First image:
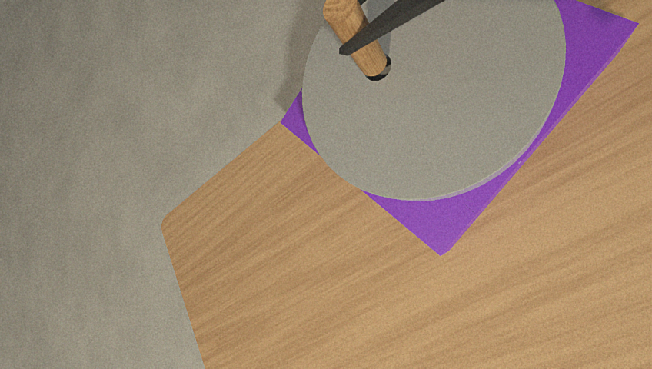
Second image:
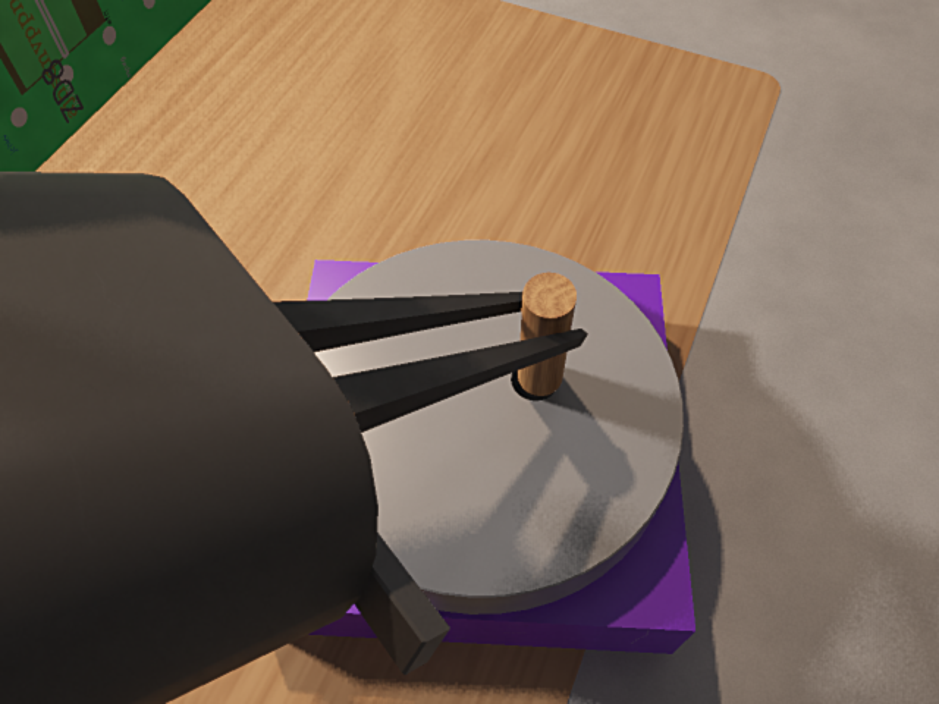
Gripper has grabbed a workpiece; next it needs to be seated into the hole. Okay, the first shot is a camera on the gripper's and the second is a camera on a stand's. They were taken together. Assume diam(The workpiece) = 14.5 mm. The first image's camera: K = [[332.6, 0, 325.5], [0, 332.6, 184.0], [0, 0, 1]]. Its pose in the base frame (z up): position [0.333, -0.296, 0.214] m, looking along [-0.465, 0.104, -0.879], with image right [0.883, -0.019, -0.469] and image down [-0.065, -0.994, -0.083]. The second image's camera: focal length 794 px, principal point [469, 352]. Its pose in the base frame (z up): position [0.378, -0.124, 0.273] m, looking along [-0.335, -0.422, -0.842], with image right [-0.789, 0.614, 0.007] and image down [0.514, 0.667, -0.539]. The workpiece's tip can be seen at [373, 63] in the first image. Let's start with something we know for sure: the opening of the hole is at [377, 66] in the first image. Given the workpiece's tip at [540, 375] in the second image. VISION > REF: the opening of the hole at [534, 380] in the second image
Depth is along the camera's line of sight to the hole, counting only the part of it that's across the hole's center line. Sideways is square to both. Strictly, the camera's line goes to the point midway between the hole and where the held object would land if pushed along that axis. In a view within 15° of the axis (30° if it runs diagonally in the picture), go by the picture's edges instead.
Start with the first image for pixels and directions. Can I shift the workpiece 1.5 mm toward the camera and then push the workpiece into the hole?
Not yet. Tilt the workpiece's tail end 5° left, pivoting on its bottom. Then make that move, and guide it straight in.
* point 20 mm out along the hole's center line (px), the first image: [363, 50]
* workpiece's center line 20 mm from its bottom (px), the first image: [361, 43]
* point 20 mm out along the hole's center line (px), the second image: [539, 346]
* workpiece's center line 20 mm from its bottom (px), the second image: [543, 346]
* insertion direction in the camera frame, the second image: [-0.01, 0.54, 0.84]
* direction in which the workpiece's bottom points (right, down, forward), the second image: [0.03, 0.47, 0.88]
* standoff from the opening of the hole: 3.0 mm
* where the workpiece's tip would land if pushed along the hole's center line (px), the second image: [539, 380]
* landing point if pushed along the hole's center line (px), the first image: [375, 65]
